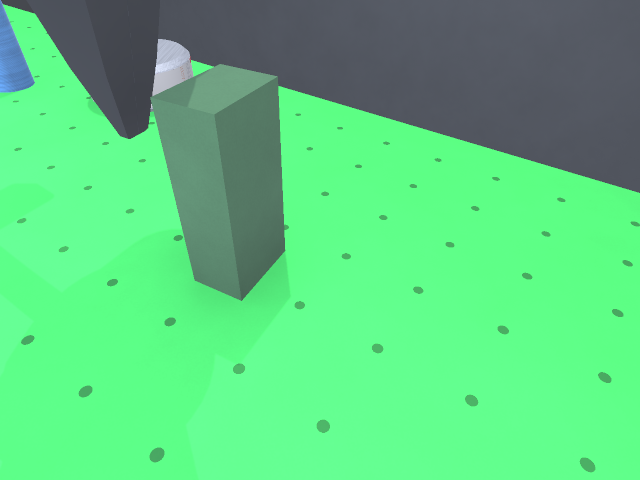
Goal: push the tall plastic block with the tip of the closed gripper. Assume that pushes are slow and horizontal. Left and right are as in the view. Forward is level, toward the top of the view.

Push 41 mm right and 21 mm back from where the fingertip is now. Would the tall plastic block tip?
Yes.
